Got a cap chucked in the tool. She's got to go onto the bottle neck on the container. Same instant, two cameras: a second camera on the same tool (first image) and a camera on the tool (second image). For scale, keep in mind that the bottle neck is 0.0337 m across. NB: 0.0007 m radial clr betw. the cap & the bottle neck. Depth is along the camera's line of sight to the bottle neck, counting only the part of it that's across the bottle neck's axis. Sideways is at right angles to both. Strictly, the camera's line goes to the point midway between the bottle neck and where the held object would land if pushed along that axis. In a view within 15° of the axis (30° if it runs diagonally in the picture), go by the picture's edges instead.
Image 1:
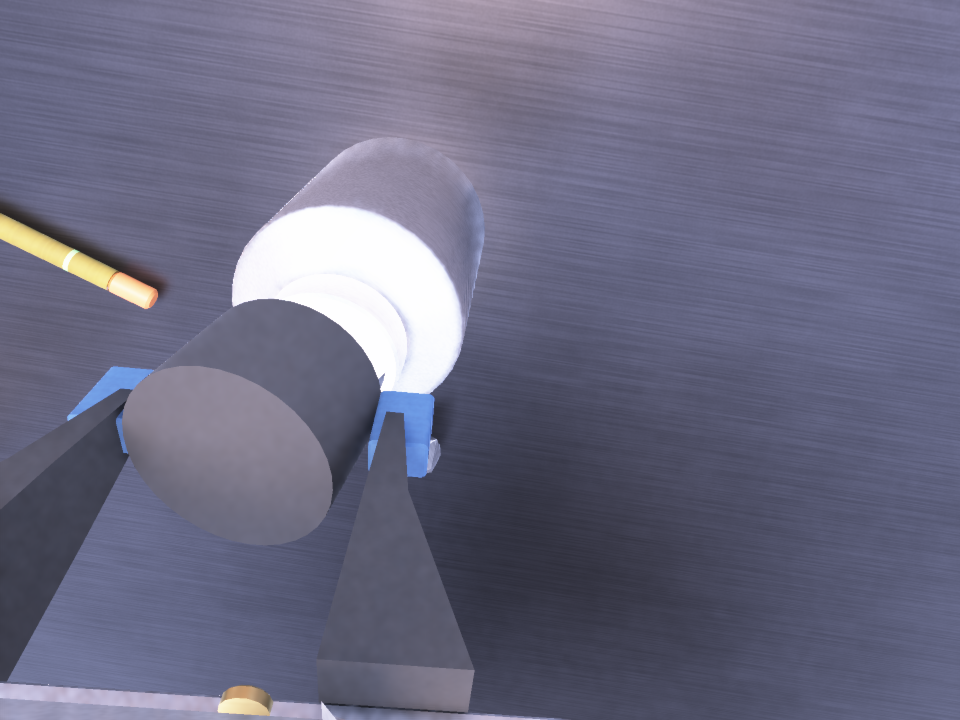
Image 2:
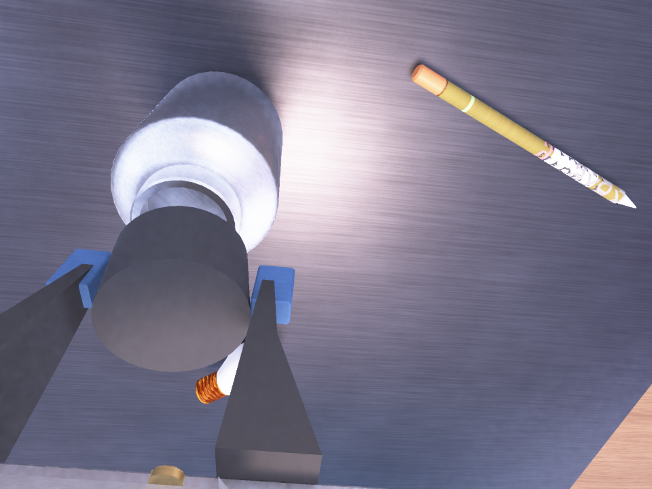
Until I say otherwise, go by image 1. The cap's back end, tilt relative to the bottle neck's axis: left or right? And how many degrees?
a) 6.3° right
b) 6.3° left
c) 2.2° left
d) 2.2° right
b
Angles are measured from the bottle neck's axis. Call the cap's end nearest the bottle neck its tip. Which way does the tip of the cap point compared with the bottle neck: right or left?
Right
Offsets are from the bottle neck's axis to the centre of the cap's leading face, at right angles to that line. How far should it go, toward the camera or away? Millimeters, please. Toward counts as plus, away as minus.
-2.1 mm
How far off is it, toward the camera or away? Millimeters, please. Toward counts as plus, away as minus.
+2.1 mm
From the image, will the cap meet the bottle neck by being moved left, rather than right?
No
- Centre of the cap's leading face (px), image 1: [292, 383]
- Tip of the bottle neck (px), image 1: [324, 362]
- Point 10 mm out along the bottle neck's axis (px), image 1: [310, 387]
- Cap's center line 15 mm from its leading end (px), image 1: [256, 427]
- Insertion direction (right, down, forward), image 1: [0.08, -0.52, 0.85]
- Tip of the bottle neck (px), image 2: [184, 226]
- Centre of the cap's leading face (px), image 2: [183, 261]
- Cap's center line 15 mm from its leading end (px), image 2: [178, 293]
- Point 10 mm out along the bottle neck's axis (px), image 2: [177, 243]
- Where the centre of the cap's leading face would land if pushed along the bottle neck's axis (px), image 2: [192, 236]
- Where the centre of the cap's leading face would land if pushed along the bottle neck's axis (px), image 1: [313, 347]
